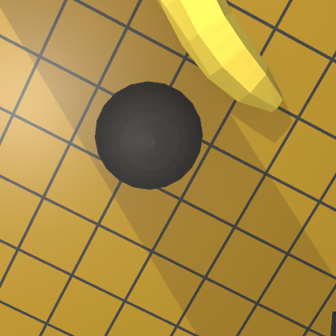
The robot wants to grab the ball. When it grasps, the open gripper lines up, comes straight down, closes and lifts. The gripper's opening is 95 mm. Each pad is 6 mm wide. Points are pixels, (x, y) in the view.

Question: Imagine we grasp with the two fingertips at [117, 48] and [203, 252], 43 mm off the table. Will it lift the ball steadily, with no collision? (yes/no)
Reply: no
